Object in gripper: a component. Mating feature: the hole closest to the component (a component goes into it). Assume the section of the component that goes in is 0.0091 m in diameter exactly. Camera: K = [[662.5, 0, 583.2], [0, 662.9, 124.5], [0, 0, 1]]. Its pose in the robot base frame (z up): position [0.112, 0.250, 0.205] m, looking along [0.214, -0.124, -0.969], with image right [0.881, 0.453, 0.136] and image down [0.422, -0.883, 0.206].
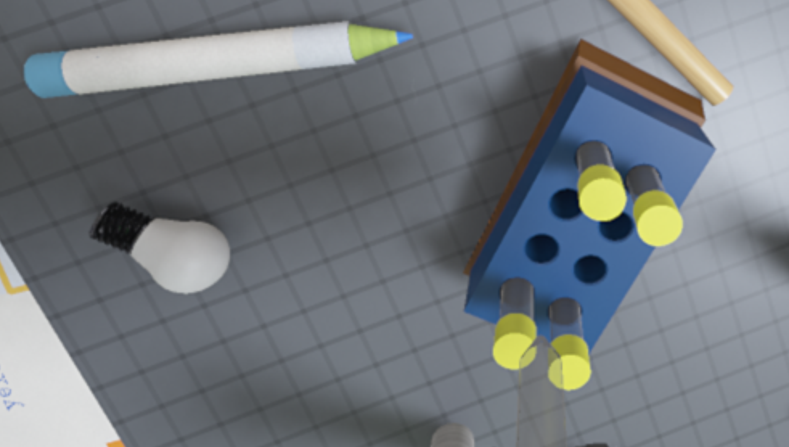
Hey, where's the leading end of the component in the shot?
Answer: [540, 339]
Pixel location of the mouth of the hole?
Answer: [541, 249]
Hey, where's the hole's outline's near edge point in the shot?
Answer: [541, 234]
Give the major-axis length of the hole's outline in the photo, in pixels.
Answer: 34 px
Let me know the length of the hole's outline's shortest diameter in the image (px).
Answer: 30 px
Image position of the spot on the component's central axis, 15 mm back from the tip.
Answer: [540, 386]
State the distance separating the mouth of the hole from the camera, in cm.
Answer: 19.3 cm
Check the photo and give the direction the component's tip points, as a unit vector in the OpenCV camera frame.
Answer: [-0.07, -0.33, 0.94]
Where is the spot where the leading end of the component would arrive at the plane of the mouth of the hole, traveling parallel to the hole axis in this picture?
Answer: [538, 240]
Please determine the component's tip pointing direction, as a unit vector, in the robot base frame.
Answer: [0.00, 0.14, -0.99]
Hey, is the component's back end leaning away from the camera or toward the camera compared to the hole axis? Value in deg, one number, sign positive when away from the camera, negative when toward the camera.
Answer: 0
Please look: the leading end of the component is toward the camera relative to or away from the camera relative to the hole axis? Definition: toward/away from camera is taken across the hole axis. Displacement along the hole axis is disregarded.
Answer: Toward
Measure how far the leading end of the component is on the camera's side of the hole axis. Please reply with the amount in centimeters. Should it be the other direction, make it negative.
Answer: 0.30
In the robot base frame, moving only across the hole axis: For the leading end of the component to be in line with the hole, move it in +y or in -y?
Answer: -y
